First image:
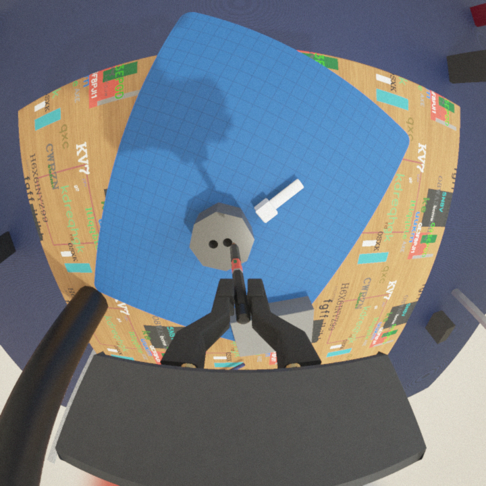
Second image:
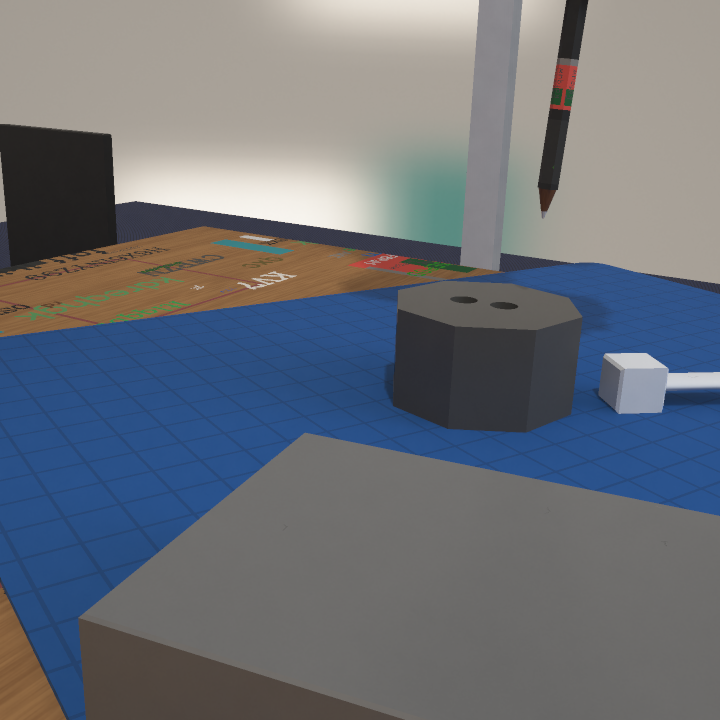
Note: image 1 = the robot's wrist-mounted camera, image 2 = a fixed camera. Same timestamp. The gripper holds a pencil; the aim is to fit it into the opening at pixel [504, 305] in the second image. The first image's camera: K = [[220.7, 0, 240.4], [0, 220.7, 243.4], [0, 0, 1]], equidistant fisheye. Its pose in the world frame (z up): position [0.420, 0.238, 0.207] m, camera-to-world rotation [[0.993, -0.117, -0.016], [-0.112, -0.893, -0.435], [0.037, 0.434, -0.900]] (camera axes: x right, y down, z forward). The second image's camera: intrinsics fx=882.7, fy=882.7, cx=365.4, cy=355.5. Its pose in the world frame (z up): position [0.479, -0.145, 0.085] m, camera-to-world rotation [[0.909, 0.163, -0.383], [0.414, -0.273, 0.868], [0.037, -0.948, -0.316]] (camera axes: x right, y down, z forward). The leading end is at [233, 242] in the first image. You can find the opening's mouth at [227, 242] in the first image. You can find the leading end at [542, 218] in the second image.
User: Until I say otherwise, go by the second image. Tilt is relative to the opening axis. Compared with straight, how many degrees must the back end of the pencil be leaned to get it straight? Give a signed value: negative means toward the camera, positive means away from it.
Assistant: -2°

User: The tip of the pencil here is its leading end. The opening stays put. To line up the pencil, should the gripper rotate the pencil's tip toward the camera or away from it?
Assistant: Rotate the tip 2° away from the camera.

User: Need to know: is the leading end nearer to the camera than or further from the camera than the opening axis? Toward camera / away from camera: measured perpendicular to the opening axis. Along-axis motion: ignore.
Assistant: further

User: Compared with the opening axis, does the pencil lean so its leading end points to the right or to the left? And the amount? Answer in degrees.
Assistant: left, 3 deg

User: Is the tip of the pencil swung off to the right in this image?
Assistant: No.

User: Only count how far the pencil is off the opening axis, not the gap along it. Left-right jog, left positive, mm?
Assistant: 10.3 mm

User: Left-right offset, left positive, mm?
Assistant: -10.3 mm
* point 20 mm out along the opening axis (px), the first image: [227, 251]
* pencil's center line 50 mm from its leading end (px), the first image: [237, 272]
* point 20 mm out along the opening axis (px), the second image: [509, 248]
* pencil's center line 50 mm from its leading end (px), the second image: [566, 66]
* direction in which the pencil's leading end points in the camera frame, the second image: [-0.10, 0.95, 0.30]
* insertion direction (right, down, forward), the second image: [-0.04, 0.95, 0.32]
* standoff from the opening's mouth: 29.2 mm
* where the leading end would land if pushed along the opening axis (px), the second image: [534, 300]
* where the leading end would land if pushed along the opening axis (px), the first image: [233, 229]

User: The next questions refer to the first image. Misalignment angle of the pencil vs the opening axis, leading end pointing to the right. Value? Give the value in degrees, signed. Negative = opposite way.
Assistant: -2

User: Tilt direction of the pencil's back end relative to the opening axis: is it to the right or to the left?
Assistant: right
